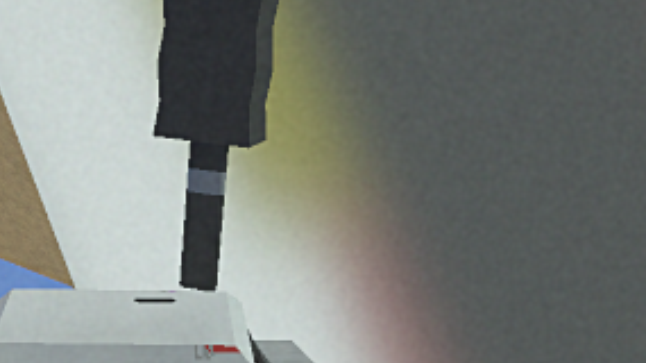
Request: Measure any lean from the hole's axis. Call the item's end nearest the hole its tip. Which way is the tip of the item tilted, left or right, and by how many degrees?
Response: Left, 3 degrees

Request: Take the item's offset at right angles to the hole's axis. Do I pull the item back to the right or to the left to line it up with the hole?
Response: left

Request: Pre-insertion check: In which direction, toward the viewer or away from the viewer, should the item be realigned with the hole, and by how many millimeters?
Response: Away from the viewer, 5 mm

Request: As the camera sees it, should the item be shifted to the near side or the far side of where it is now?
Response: the far side

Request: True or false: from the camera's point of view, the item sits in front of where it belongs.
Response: True
